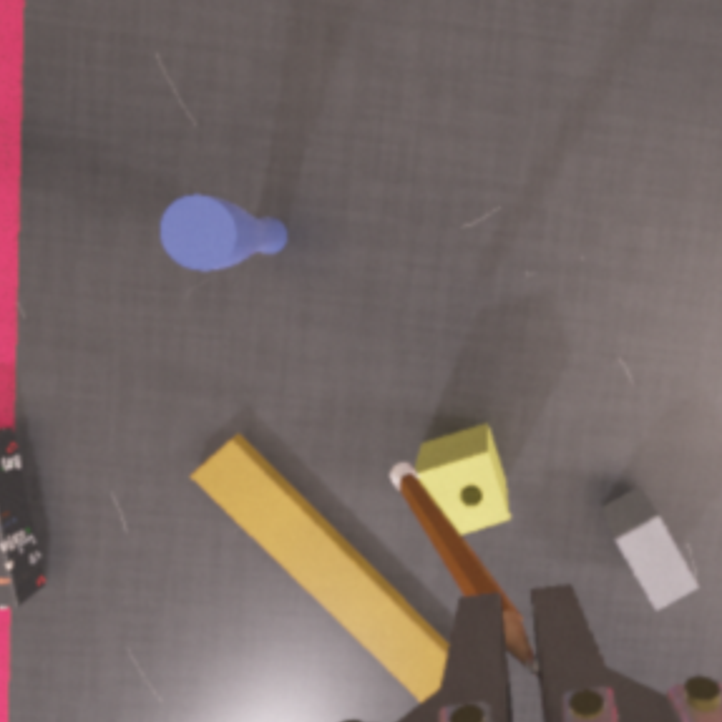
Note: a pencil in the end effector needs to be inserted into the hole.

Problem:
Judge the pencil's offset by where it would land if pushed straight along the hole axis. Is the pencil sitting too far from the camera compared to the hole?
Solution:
No
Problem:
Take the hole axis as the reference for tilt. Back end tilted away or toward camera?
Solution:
toward
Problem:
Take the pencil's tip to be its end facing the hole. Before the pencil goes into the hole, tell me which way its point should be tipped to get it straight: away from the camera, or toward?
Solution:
Toward
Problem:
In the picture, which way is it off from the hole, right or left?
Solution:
left
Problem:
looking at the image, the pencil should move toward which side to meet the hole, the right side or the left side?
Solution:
the right side
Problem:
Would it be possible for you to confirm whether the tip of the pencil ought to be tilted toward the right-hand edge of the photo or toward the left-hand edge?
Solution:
It ought to be tilted toward the right-hand edge.
